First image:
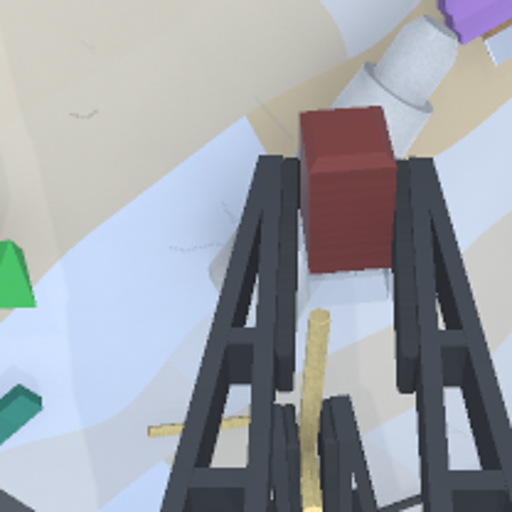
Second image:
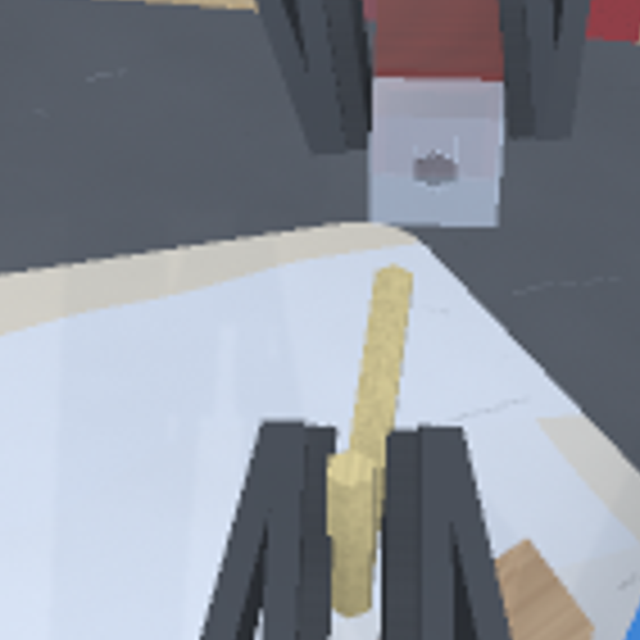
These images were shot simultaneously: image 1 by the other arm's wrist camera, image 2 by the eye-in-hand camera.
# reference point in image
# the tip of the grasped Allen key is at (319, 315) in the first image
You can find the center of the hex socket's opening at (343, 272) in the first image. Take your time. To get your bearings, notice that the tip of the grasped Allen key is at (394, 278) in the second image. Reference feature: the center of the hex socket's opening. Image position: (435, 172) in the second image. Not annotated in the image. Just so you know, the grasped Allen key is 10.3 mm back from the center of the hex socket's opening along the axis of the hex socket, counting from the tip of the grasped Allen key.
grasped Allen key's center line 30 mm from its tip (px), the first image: (306, 448)
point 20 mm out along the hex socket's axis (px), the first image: (341, 369)
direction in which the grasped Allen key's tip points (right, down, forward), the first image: [0.07, -0.76, -0.64]
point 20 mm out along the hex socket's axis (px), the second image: (432, 351)
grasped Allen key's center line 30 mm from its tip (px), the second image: (351, 579)
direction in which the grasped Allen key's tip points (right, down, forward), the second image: [0.13, -0.69, 0.71]
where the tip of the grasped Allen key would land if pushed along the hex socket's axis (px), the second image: (397, 191)
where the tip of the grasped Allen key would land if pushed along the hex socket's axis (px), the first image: (319, 263)
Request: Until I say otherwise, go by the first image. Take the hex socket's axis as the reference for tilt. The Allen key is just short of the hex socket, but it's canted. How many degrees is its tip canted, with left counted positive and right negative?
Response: -4°
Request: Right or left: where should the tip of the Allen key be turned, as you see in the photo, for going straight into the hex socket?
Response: left
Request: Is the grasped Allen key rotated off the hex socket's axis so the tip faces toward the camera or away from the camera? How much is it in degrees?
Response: away, 1°
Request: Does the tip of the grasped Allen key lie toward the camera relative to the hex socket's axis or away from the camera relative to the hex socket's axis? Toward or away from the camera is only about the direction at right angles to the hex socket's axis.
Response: away
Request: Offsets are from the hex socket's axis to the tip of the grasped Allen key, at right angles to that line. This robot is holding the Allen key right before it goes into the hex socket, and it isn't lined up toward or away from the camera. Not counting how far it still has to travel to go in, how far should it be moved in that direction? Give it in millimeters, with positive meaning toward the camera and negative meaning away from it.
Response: +2 mm
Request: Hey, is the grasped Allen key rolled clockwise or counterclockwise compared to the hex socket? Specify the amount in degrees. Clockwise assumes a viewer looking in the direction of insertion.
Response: Unclear from this view: somewhere between 4° clockwise and 27° counterclockwise. A closer look or another angle would help.
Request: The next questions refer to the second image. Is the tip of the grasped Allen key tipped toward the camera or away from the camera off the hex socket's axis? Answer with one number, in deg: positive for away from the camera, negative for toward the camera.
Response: 1
